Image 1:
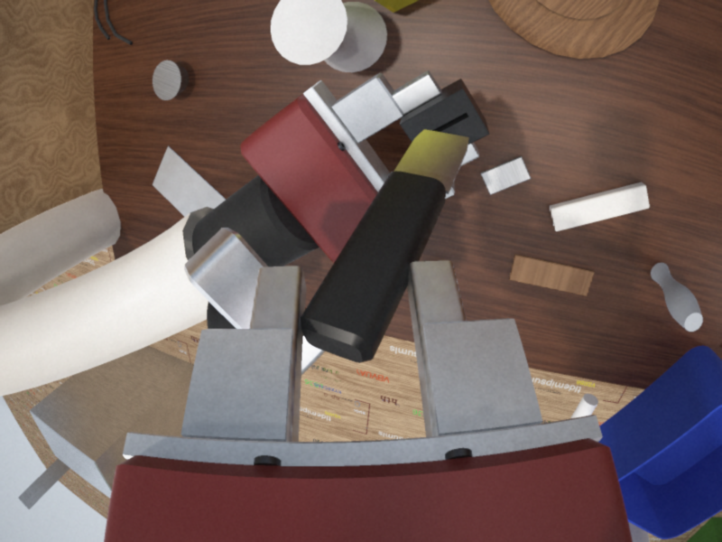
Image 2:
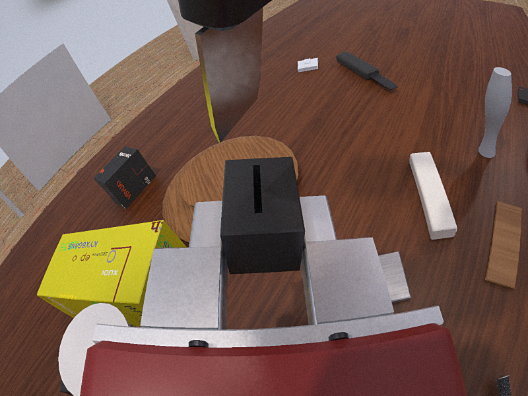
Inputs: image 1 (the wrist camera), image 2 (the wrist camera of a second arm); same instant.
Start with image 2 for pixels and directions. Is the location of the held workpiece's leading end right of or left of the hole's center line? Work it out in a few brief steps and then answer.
Tip at [238, 119], hole at [257, 187]
Gap along the axis ≈ 24.4 mm
Pushed straight in, it lands at [244, 182]
Its miss has a component of 12.1 px left
Scale that way ≈ 3.08 px/mm
Offset = 12.1 / 3.08 = 3.9 mm
Answer: Left

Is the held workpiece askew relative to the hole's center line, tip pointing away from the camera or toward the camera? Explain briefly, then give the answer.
If it were straight, the held workpiece would be seen about 58° from end-on
It's seen about 39° from end-on
Its rear end leans 58 - 39 = 19° toward the camera, so its tip points away from the camera
Answer: Away

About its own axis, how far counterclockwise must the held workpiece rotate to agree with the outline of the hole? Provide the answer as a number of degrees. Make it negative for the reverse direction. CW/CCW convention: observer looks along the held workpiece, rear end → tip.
33

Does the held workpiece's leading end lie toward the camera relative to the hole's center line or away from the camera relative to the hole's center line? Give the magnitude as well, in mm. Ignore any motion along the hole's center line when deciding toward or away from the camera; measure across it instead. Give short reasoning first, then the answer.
Image 2: tip at [238, 119], hole at [257, 187]
Image 1: tip at [446, 133], hole at [446, 125]
Let g be the gap along the axis, d the offset away from image 2's camera, and s the offset to the right in image 2
s ≈ -3.9 mm
In image 2 it looks 18.9 mm out along the axis: 0.71 g + 0.71 d + 0.02 s = 18.9
In image 1 it looks 3.2 mm out along the axis: 0.31 g - 0.52 d + 0.79 s = 3.2
Solving: g = 24.3 mm, d = 2.4 mm
Answer: Away, 2.4 mm

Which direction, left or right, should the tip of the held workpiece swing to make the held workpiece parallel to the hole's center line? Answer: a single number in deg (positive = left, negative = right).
-2

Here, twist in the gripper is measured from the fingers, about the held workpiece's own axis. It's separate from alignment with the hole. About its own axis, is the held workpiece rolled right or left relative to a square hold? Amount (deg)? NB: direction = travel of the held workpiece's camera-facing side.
Right, 6°

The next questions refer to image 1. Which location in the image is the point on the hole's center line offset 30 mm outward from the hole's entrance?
[446, 149]

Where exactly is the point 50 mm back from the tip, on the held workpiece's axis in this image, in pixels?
[402, 215]

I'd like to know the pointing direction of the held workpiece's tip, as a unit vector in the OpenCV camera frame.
[0.41, -0.73, 0.55]

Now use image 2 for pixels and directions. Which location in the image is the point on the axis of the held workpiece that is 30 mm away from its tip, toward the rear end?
[233, 28]

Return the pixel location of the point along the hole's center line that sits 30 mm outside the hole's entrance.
[252, 105]

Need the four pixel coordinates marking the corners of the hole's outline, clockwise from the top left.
[252, 165], [259, 164], [262, 213], [254, 213]

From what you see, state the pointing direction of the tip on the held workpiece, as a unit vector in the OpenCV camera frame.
[-0.03, 0.41, 0.91]

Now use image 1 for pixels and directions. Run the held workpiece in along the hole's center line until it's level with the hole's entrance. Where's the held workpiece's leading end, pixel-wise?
[446, 116]

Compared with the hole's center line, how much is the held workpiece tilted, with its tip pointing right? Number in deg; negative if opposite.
15

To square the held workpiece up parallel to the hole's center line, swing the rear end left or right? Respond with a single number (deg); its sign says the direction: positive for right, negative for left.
15
